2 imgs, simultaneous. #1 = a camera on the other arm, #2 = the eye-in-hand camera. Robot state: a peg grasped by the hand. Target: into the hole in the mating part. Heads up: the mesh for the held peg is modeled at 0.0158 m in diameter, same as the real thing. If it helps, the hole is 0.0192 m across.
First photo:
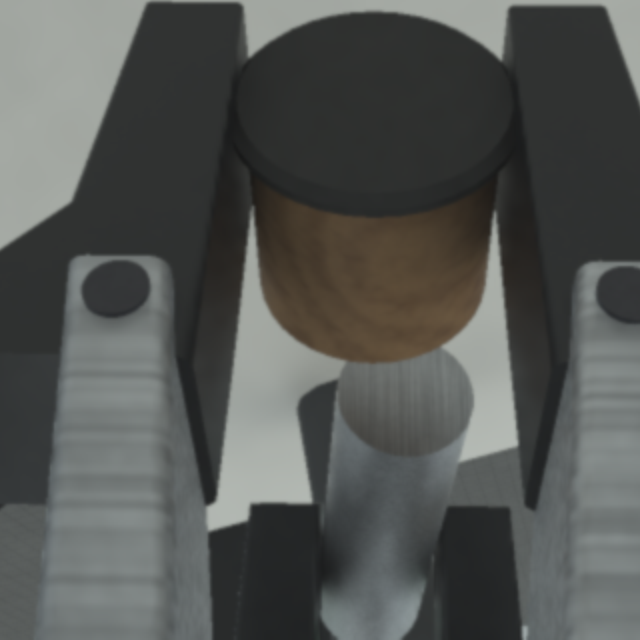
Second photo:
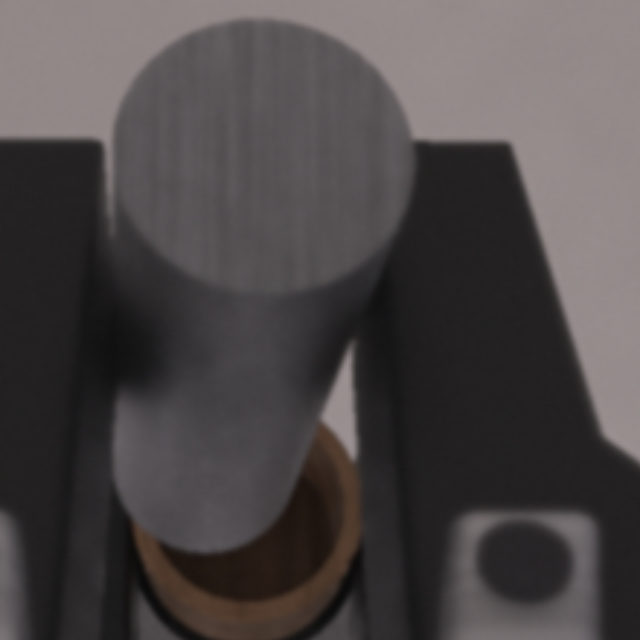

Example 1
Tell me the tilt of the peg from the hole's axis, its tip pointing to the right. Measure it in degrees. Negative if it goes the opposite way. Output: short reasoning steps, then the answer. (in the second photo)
Tip at [204, 463]
50 mm back along its center line: [249, 227]
If it were straight, that would be at [189, 276]
The difference has a component of 59.7 px to the right
At about 17.54 px/mm, that's 59.7 / 17.54 = 3.4 mm
Its back end leans asin(3.4 / 50) = 4° that way, so its tip points to the left
=> -4
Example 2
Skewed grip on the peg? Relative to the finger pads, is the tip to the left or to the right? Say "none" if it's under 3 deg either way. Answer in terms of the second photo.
Left
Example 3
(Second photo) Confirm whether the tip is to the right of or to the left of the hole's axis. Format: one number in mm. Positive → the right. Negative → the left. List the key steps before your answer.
Tip at [204, 463], hole at [247, 505]
Gap along the axis ≈ 20.9 mm
Pushed straight in, it lands at [208, 507]
Its miss has a component of 39.4 px to the left
Scale that way ≈ 10.14 px/mm
Offset = 39.4 / 10.14 = 3.9 mm
=> -3.9
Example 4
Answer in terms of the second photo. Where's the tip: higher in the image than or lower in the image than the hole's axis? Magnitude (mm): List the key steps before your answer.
Tip at [204, 463], hole at [247, 505]
Gap along the axis ≈ 20.9 mm
Pushed straight in, it lands at [208, 507]
Its miss has a component of 2.5 px toward the bottom of the picture
Scale that way ≈ 9.99 px/mm
Offset = 2.5 / 9.99 = 0.3 mm
=> 0.3 mm lower
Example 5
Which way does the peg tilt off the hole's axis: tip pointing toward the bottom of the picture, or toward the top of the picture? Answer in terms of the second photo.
Down
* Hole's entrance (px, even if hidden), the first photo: [372, 273]
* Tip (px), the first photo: [405, 393]
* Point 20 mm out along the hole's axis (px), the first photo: [371, 387]
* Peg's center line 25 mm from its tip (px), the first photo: [387, 493]
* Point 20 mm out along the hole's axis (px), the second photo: [249, 462]
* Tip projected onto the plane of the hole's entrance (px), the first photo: [410, 275]
